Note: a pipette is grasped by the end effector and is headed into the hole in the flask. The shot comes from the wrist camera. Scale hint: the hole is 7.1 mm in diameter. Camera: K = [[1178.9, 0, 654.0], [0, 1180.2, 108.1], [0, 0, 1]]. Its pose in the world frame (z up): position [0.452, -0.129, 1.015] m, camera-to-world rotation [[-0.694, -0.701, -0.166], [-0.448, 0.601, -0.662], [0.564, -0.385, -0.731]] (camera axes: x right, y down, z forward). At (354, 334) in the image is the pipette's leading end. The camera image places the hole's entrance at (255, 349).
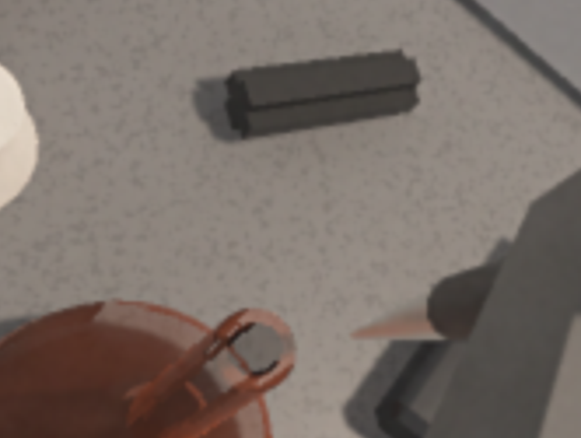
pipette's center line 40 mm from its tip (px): (447, 310)
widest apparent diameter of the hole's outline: 56 px
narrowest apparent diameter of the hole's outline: 54 px
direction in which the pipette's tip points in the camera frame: [-0.46, 0.23, 0.86]
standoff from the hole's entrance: 2 mm
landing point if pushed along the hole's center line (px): (349, 337)
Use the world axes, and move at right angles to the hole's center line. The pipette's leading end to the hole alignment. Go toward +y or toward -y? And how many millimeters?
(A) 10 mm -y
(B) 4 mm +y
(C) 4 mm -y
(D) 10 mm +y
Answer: D
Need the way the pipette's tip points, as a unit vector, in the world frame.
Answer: [0.02, -0.23, -0.97]
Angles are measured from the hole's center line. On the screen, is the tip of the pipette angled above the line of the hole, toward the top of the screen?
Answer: Yes
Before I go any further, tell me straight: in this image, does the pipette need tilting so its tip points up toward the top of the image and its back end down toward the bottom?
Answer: No
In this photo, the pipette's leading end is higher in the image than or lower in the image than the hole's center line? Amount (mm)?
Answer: higher, 4 mm
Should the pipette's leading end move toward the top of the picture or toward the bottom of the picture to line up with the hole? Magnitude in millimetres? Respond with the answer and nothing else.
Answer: down, 4 mm
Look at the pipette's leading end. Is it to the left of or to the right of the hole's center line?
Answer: right
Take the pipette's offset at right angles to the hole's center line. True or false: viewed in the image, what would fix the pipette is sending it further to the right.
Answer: False
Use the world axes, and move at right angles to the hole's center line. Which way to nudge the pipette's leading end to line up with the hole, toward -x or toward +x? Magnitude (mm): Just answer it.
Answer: +x, 8 mm
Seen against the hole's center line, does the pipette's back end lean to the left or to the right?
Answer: left
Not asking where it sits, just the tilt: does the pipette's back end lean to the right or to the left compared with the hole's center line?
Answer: left
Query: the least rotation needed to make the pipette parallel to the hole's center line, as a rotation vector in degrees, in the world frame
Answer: [13, 1, 0]
